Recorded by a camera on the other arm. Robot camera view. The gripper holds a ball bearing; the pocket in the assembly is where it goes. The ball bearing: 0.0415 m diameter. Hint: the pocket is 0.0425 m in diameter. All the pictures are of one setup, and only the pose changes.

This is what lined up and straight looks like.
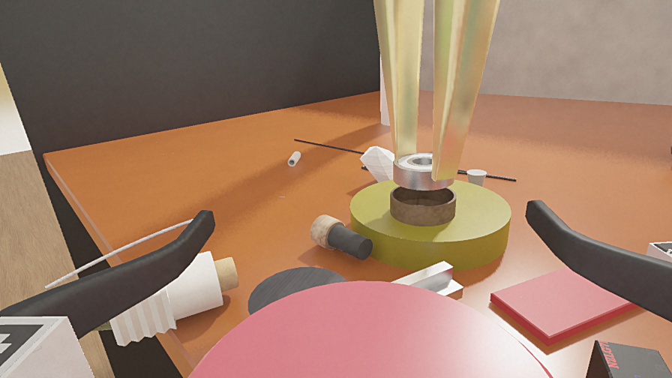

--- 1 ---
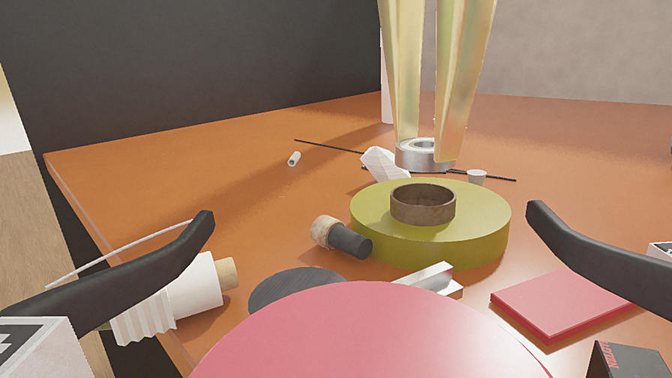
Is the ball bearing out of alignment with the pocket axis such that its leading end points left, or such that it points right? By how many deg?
0.0 degrees
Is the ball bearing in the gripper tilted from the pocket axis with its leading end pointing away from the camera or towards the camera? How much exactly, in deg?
0.0 degrees
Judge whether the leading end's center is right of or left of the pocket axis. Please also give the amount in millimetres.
0.8 mm right
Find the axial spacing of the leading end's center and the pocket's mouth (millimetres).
22.2

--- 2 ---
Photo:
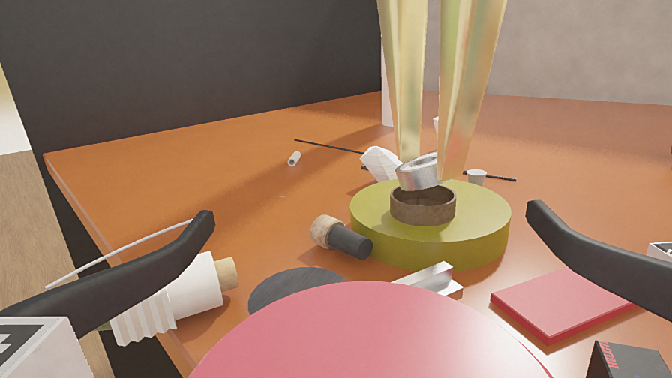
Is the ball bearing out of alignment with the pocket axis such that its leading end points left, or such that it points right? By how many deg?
18.2 degrees right
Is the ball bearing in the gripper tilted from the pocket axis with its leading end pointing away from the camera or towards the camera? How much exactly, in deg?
5.2 degrees towards
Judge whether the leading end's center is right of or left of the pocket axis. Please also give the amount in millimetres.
4.8 mm right
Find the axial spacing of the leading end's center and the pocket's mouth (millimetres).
14.1

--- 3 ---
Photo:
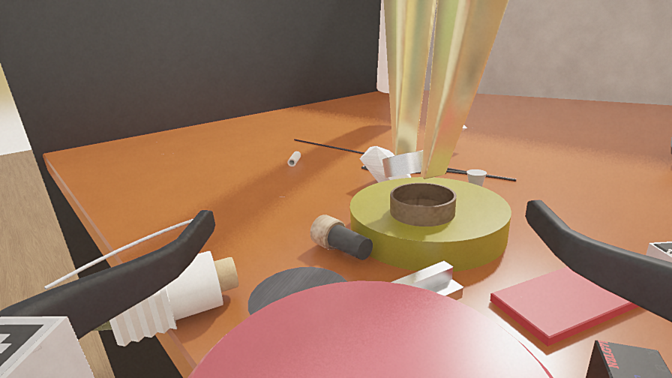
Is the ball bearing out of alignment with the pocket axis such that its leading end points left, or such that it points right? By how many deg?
11.1 degrees right
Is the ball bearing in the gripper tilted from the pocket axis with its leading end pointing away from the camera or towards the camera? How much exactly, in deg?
19.1 degrees towards
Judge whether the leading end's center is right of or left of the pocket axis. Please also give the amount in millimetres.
5.3 mm left
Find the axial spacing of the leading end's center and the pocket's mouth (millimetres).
17.3

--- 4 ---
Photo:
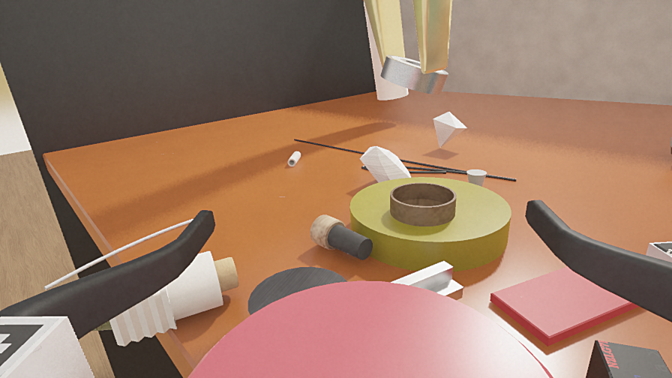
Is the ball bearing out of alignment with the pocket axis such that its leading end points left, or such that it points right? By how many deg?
18.3 degrees left
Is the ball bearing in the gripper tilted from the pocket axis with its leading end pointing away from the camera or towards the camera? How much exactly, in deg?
1.9 degrees away
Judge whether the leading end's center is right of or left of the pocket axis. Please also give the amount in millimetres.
9.9 mm left
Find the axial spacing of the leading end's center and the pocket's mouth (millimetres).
74.7

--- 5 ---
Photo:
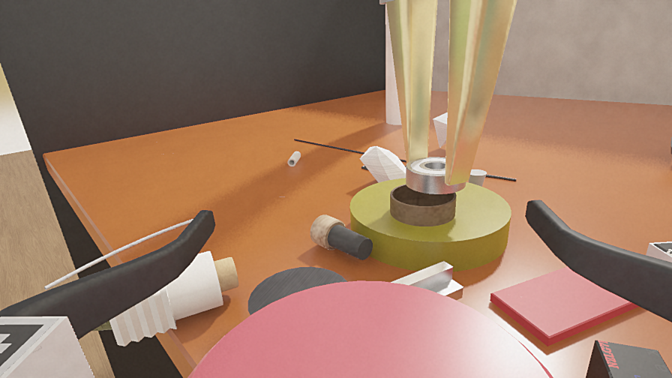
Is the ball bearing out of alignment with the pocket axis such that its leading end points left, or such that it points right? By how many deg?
0.0 degrees
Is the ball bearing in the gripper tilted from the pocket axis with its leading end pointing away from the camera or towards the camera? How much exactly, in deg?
0.0 degrees
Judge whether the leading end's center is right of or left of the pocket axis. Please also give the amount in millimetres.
8.3 mm right
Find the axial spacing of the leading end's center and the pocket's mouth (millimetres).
5.9

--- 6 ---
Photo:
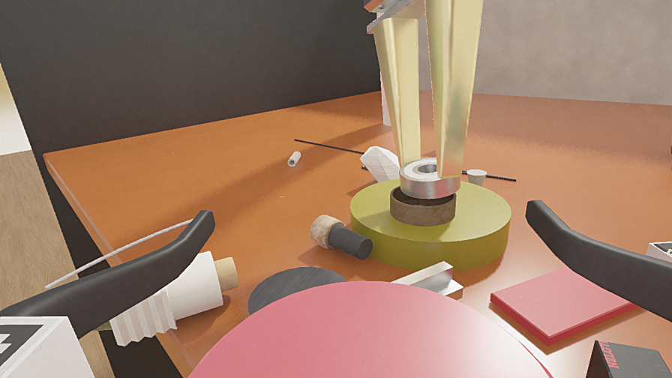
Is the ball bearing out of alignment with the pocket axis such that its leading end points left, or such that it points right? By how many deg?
5.1 degrees right
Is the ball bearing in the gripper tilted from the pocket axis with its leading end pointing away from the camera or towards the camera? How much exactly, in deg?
4.4 degrees away
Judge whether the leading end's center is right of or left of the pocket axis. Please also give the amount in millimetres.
4.9 mm right
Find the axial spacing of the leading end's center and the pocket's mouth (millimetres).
4.8

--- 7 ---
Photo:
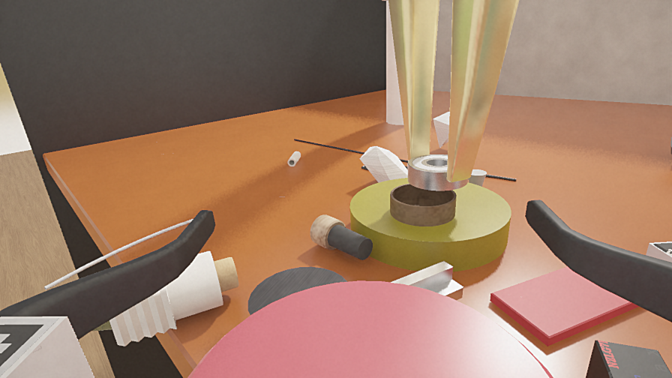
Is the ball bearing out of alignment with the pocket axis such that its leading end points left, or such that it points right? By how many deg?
0.1 degrees right
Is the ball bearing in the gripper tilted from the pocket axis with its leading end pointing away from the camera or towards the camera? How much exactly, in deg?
0.4 degrees towards
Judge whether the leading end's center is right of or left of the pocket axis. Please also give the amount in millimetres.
9.5 mm right
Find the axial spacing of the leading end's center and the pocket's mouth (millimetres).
7.9
